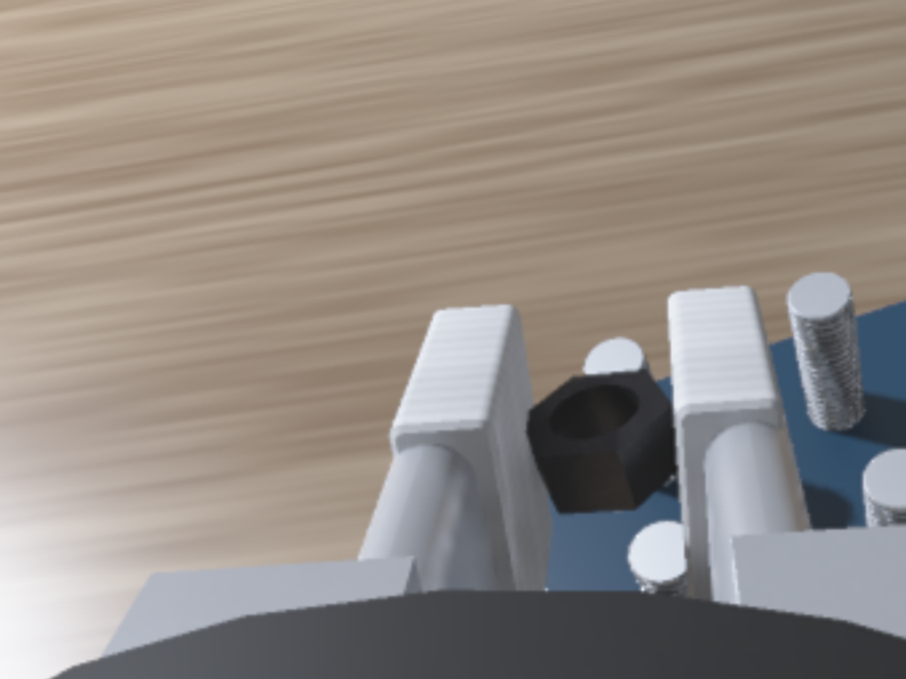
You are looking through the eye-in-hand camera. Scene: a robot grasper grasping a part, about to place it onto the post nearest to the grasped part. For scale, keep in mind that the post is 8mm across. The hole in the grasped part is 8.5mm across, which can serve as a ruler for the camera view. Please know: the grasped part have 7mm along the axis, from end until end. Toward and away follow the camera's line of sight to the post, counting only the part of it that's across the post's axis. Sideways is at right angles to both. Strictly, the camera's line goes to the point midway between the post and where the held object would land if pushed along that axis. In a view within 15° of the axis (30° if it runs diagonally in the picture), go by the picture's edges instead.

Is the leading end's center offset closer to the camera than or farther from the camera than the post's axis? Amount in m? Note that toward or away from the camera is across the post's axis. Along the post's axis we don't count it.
closer, 0.0009 m

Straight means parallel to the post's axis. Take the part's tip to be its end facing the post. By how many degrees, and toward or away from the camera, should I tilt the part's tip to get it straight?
17.9 degrees, away from the camera.

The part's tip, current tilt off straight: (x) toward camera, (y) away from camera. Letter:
x

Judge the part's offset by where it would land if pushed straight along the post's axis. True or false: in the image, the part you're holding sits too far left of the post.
True

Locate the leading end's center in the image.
(612, 470)

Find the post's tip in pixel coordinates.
(662, 550)

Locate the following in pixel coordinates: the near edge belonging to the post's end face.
(675, 578)

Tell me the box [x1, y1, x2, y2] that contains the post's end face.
[628, 520, 697, 582]

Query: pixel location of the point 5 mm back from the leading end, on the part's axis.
(599, 427)

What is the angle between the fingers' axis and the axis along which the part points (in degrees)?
86.7°

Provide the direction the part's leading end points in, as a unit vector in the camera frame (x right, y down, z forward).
[0.24, 0.79, 0.56]

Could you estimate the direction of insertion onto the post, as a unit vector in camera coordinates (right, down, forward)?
[0.25, 0.56, 0.79]

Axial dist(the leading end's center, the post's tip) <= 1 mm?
no

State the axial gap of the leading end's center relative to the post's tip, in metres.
0.0182 m

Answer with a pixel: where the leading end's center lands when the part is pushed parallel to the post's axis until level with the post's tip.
(655, 562)

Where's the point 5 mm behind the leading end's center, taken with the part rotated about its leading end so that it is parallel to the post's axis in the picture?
(598, 440)
